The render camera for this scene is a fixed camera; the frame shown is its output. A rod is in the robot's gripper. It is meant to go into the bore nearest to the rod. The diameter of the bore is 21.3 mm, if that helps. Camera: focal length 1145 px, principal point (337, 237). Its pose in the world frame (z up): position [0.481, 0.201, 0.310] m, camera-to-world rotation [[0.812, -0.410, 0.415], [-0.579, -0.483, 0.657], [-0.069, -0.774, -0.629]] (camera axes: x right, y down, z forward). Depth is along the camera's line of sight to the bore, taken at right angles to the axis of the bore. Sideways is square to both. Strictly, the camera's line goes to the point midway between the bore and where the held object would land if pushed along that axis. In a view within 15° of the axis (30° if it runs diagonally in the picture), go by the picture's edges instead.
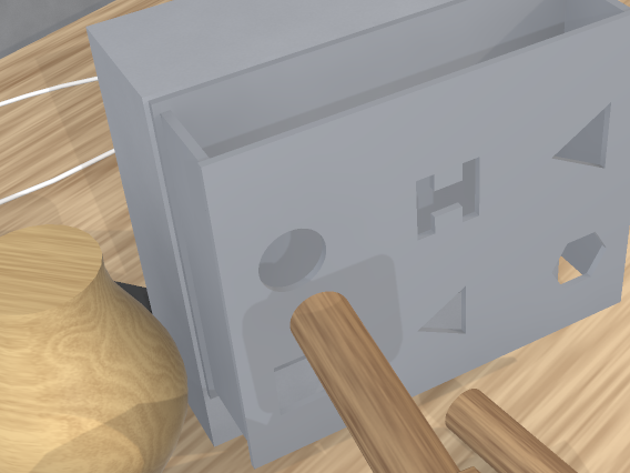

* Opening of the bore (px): (292, 260)
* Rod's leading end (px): (320, 317)
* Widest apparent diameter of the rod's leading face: 64 px
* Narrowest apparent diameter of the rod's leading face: 44 px
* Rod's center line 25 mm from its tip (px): (358, 379)
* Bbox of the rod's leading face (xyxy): [289, 291, 349, 342]
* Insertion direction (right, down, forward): [-0.47, -0.53, 0.70]
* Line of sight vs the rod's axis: 46 degrees
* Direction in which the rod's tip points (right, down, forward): [-0.39, -0.56, 0.73]
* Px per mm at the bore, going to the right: 3.6
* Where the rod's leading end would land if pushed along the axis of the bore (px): (276, 262)
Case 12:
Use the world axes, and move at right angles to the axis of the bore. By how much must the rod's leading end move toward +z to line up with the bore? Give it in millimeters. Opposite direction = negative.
-1
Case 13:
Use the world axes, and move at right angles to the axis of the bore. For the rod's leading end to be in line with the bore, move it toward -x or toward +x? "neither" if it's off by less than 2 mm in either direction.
+x
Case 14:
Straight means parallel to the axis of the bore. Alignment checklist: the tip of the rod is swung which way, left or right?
right
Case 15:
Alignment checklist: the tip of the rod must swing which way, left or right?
left
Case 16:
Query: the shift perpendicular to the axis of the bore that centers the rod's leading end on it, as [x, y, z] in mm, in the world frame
[4.9, -0.6, -1.5]
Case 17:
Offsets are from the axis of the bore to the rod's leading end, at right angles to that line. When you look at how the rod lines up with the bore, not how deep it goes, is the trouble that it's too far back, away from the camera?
No
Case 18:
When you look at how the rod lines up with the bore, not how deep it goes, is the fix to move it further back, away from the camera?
Yes
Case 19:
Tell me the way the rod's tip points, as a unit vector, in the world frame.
[0.21, 0.98, 0.01]
